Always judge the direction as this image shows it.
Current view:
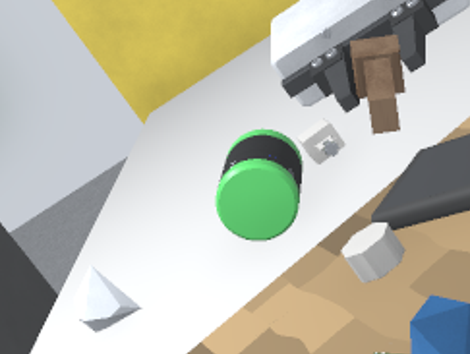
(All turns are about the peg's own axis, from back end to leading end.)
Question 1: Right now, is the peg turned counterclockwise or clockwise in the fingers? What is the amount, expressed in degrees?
25.4 degrees clockwise

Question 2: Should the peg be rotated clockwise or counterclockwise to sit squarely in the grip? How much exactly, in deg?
25.4 degrees counterclockwise
